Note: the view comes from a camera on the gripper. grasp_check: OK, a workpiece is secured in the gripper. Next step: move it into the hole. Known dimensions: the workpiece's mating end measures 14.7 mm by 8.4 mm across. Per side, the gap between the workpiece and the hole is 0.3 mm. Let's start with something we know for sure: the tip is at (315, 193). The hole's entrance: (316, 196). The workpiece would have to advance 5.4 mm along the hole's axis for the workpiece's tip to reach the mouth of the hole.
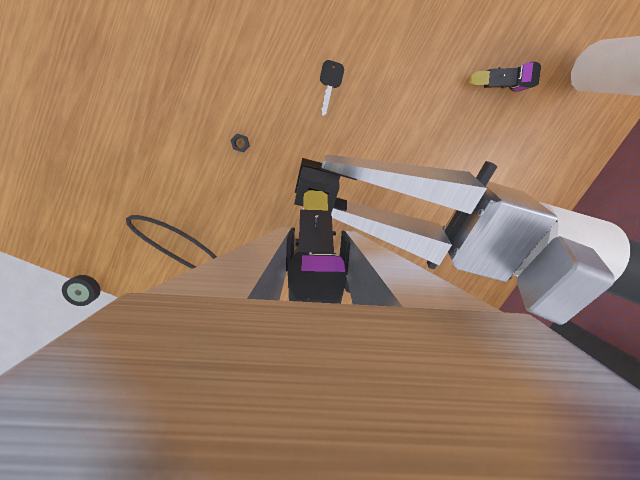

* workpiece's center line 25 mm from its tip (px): (315, 220)
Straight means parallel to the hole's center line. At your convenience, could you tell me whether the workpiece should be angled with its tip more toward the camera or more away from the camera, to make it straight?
Away
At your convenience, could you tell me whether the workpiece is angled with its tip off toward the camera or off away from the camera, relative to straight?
Toward
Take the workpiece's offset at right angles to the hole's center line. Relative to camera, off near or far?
Near
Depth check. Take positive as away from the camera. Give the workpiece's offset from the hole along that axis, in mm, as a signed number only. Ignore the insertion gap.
-4.2
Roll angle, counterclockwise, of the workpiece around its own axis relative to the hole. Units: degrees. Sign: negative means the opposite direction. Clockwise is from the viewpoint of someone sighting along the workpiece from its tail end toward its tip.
11
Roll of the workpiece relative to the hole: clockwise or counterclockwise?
counterclockwise
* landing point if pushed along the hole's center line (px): (315, 190)
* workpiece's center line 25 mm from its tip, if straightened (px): (313, 211)
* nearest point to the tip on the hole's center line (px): (316, 199)
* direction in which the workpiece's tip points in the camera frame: [-0.02, -0.75, 0.66]
